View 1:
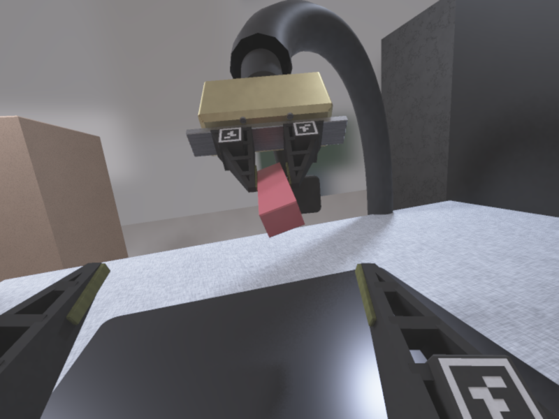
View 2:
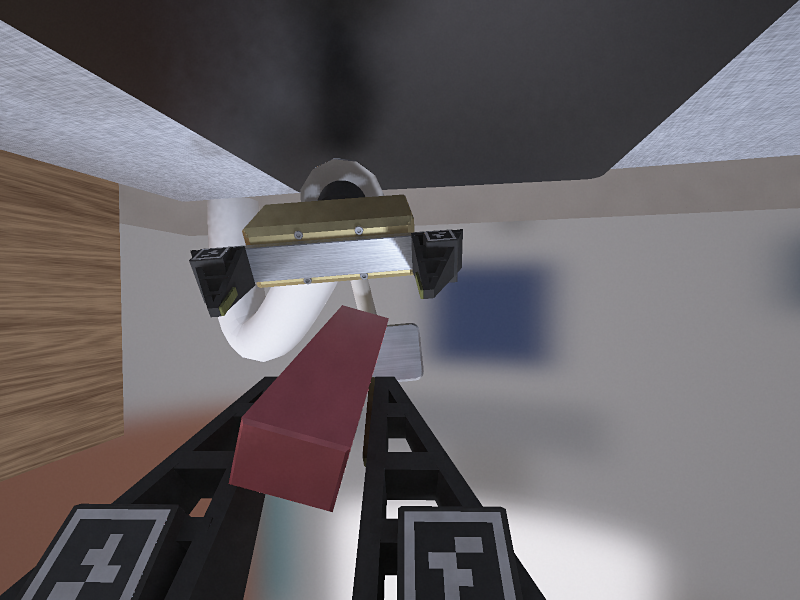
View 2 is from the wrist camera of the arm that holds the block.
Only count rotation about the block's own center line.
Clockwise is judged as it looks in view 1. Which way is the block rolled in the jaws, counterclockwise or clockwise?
Counterclockwise
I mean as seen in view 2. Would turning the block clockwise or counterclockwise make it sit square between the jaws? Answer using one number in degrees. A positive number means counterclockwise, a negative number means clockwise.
+15.9
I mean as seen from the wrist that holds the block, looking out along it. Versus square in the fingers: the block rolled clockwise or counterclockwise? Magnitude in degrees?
Clockwise, 15.9°
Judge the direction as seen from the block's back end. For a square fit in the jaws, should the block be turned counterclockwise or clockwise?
Counterclockwise
